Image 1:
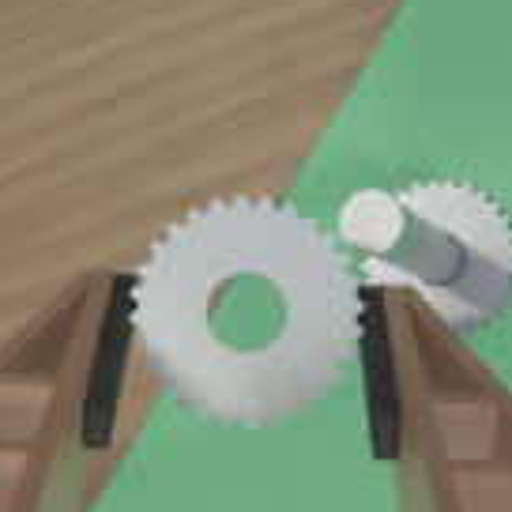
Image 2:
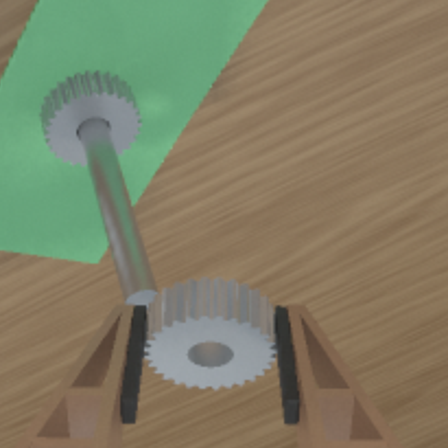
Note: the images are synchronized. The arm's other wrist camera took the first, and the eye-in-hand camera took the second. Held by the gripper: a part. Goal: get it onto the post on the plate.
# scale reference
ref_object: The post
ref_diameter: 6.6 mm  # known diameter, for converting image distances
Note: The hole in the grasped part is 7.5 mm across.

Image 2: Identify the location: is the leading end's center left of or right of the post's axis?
Right
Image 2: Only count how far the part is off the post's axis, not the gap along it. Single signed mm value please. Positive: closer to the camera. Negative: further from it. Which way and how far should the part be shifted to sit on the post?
-9.1
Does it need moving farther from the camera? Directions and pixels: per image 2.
Yes.
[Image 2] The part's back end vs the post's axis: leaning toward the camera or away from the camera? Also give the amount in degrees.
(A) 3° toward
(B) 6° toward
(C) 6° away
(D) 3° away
A
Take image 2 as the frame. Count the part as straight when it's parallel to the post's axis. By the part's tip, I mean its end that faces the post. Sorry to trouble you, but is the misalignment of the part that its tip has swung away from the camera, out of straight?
Yes
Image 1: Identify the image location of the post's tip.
[370, 221]
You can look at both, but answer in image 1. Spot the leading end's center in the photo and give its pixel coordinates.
[246, 314]
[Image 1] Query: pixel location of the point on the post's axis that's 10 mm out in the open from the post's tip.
[350, 210]
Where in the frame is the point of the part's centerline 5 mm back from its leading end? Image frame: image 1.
[246, 313]
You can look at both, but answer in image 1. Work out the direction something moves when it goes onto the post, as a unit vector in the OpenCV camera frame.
[0.24, 0.11, 0.96]
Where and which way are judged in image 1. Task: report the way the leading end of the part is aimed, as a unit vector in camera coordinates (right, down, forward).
[-0.03, 0.09, 1.00]
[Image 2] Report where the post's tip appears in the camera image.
[142, 301]
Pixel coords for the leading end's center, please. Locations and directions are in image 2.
[210, 316]
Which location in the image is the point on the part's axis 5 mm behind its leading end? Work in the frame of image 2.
[210, 341]
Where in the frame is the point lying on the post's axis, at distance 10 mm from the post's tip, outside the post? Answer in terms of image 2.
[155, 346]
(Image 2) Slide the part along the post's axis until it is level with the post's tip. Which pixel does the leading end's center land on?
[189, 254]
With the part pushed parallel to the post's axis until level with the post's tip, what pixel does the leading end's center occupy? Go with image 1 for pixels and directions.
[282, 320]
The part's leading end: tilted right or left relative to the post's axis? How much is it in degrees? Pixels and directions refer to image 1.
Left, 16°
